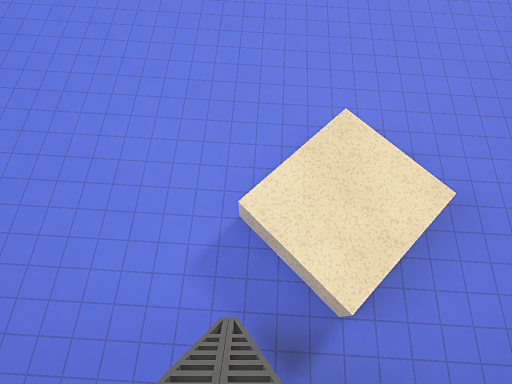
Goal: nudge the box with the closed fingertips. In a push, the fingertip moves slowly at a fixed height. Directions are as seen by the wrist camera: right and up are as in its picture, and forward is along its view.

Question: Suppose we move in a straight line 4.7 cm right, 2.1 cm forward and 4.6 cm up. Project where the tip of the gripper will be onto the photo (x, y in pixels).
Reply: (317, 233)

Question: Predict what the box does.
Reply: It slides along with almost no turn.

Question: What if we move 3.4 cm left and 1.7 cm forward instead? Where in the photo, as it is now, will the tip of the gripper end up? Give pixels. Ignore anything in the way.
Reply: (169, 318)

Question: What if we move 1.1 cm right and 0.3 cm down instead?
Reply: (250, 338)

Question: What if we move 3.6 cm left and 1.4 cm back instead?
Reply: (144, 347)

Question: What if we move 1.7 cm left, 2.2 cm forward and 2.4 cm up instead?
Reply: (201, 273)

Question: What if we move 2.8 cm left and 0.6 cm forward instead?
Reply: (175, 327)
